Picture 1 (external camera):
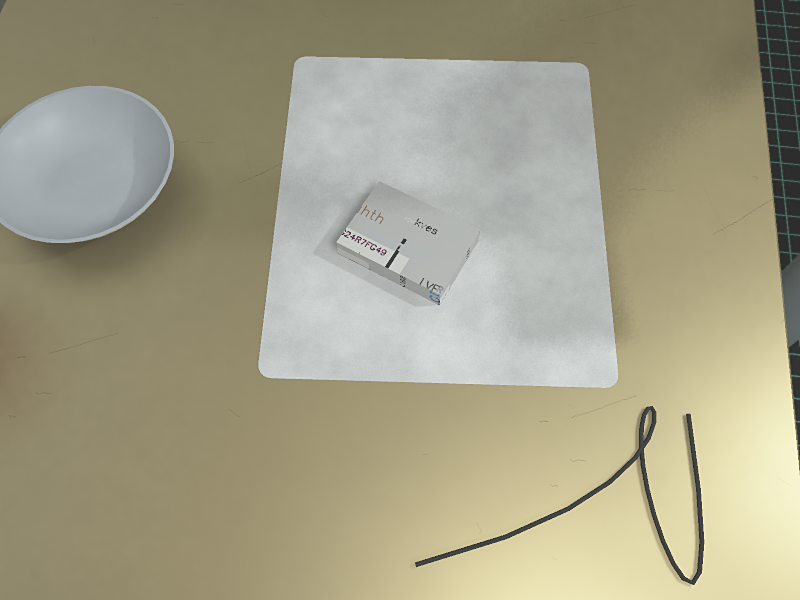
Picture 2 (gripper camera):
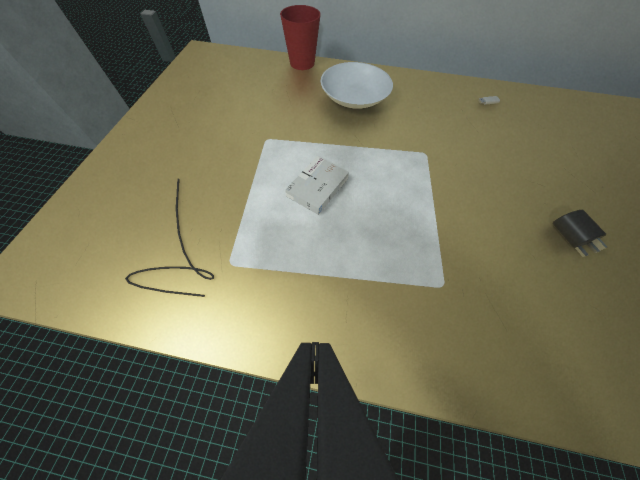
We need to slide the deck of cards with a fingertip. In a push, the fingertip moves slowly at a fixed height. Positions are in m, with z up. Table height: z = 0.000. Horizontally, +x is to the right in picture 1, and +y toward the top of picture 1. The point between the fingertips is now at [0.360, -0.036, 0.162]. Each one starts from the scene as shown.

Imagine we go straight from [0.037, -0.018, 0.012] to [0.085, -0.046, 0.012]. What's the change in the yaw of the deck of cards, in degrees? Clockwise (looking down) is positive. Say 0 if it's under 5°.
0

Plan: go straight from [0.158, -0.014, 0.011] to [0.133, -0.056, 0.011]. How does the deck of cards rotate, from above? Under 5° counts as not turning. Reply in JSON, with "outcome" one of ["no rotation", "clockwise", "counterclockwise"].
{"outcome": "clockwise"}

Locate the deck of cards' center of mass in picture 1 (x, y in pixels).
[408, 241]

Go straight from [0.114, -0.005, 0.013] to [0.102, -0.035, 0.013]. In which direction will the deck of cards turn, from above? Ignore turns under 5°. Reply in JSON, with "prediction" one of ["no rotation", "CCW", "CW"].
{"prediction": "no rotation"}

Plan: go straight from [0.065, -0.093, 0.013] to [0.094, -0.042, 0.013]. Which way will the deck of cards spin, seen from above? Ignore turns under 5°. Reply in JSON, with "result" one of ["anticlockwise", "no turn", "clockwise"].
{"result": "clockwise"}

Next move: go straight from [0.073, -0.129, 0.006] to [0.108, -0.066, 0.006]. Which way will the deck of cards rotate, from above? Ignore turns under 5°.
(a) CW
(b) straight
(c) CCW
c
